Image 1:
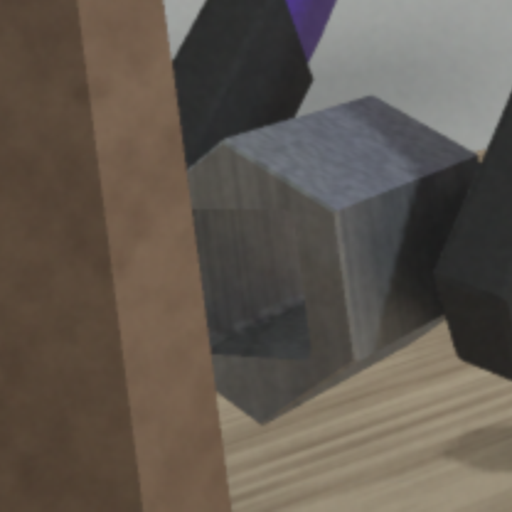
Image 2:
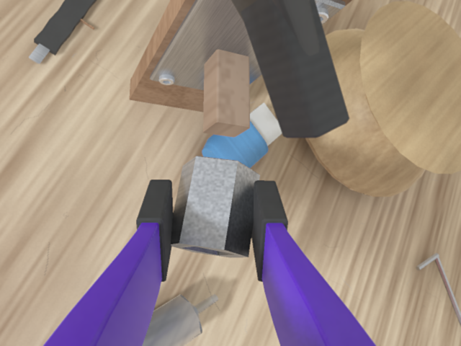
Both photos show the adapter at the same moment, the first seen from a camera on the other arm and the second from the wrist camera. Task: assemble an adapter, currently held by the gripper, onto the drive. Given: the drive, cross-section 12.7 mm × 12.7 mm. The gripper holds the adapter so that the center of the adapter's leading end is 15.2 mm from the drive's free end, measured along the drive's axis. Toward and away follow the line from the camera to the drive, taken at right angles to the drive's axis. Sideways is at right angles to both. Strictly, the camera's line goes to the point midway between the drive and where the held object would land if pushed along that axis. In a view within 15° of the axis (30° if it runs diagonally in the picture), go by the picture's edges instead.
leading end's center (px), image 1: (241, 282)
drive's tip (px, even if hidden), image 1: (128, 378)
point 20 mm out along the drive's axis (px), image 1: (233, 318)
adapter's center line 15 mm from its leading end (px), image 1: (330, 245)
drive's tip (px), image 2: (226, 130)
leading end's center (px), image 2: (221, 169)
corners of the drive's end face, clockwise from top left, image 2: (202, 132), (216, 121), (251, 127), (234, 137)
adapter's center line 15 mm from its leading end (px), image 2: (213, 214)
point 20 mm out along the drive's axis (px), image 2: (226, 187)
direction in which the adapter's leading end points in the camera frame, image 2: [0.15, -0.94, 0.29]
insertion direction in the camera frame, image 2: [0.00, -0.98, 0.21]
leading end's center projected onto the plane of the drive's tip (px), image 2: (221, 125)
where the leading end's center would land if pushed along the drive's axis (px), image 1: (161, 324)
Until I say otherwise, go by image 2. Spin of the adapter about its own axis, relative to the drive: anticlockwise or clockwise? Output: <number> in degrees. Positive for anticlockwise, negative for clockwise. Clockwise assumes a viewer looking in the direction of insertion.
+1
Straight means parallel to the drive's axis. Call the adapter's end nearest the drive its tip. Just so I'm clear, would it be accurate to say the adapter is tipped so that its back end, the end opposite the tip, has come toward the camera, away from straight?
Yes
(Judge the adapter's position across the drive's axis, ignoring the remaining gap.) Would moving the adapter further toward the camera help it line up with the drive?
No
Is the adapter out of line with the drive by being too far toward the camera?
Yes
